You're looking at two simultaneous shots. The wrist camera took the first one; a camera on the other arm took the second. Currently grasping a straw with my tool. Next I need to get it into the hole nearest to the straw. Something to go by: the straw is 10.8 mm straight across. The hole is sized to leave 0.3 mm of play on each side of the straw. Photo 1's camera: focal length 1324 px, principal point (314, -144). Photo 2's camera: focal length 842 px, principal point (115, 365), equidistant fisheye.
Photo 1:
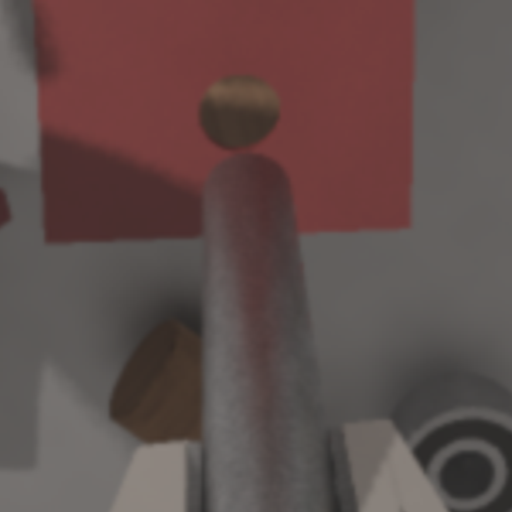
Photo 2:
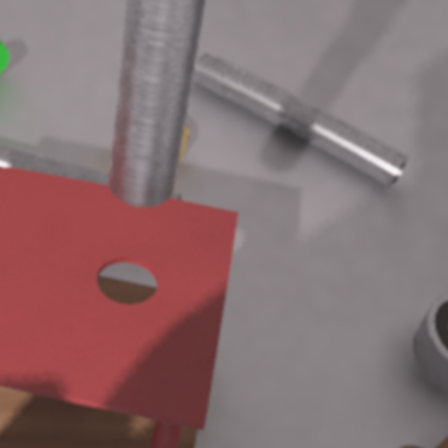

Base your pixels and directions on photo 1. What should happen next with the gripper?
It's lined up and straight, so guide it straight in.
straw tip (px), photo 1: (247, 194)
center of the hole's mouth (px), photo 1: (240, 113)
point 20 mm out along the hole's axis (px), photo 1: (245, 177)
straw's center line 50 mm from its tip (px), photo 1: (267, 461)
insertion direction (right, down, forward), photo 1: [-0.09, -0.21, 0.97]
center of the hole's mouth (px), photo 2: (127, 280)
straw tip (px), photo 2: (141, 184)
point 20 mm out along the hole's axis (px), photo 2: (138, 204)
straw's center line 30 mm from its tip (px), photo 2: (161, 31)
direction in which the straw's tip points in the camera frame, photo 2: [-0.07, 0.57, 0.82]
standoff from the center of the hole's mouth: 25 mm
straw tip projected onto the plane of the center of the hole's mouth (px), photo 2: (127, 279)
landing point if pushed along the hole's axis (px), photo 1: (241, 113)
